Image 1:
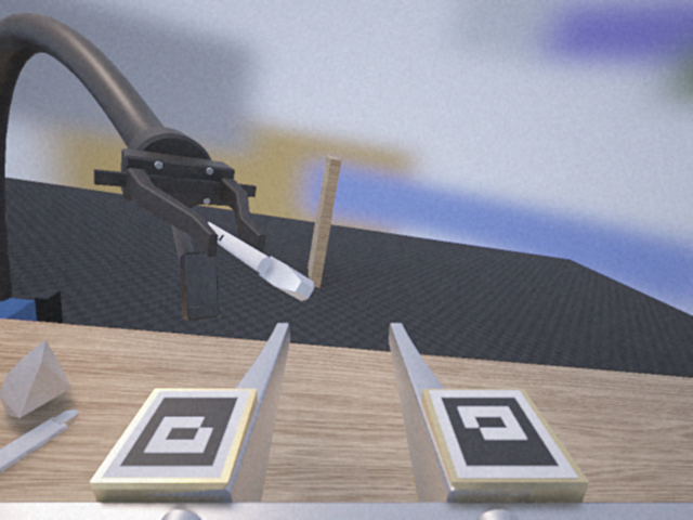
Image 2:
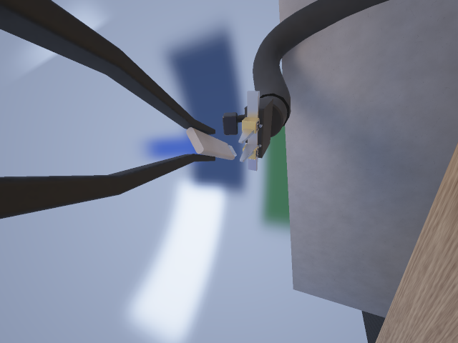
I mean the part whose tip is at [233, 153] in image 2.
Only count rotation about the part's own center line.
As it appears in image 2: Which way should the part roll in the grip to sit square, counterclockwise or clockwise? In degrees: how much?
Clockwise, 30 degrees
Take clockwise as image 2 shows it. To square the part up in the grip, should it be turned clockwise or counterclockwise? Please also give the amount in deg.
Clockwise, 30 degrees
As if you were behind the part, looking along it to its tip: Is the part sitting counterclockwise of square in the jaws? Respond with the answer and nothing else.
Yes
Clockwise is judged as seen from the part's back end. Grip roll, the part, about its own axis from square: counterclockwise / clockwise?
Counterclockwise
